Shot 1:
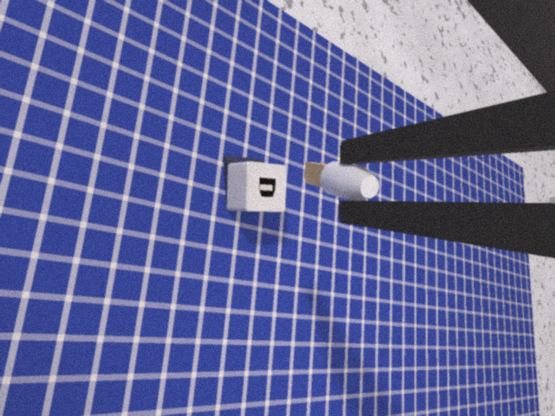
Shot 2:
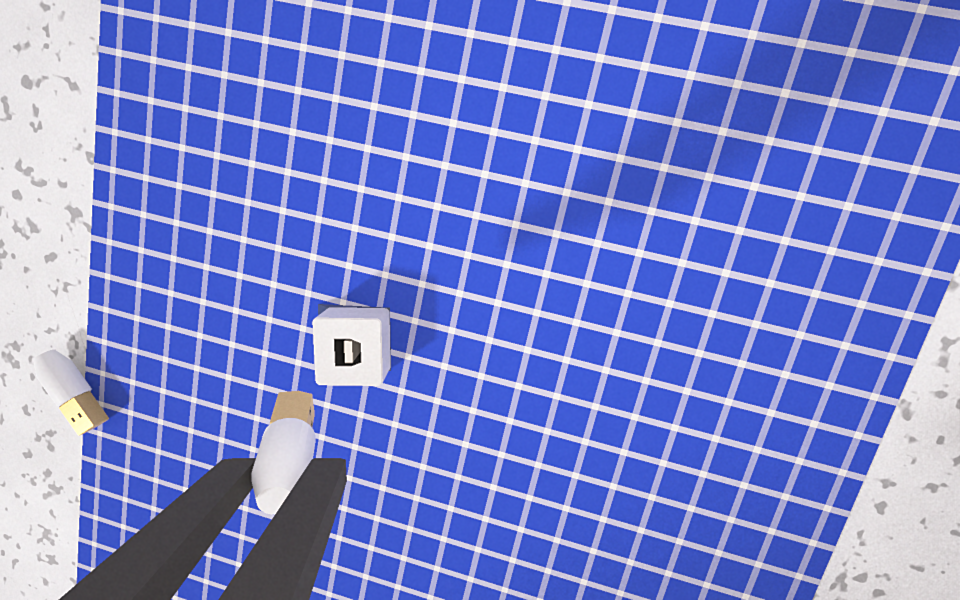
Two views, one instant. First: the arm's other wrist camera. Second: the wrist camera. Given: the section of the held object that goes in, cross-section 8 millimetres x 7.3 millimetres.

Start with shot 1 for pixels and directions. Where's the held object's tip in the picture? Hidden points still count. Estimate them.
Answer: (313, 172)
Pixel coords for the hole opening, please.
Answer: (267, 187)
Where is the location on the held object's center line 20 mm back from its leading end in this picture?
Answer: (348, 181)
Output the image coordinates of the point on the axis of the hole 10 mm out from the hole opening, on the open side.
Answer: (283, 187)
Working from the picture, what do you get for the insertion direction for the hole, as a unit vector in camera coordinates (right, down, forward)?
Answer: [-0.63, -0.02, 0.77]
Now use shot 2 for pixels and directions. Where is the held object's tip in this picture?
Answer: (297, 404)
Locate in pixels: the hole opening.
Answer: (347, 352)
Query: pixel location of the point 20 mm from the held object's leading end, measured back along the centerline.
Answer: (284, 462)
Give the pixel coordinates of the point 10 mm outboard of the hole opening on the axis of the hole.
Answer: (338, 363)
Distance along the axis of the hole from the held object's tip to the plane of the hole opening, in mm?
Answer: 30.3 mm
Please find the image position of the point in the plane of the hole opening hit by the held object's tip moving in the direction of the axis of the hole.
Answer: (333, 363)
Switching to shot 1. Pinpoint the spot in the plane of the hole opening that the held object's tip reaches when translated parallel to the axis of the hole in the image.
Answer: (261, 176)
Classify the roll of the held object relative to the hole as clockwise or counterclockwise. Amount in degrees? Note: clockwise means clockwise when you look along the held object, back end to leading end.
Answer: 1° counterclockwise
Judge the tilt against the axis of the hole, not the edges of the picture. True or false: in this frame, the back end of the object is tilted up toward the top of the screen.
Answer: False
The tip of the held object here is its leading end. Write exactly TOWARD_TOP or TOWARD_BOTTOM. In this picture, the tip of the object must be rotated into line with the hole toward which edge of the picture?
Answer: TOWARD_BOTTOM
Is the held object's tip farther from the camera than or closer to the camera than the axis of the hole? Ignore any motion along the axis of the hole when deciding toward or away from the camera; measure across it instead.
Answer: closer
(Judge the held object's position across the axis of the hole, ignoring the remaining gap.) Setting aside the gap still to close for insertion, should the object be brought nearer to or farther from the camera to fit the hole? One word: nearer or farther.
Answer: farther
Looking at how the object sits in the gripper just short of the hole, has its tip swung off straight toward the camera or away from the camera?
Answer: Its tip has swung 13° away from the camera.
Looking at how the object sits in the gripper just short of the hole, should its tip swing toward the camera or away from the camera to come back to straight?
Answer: Its tip should swing 13° toward the camera.
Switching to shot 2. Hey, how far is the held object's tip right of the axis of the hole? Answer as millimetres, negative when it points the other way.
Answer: -4.5
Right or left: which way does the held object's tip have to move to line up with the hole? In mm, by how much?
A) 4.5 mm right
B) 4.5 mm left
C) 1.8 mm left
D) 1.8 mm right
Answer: A
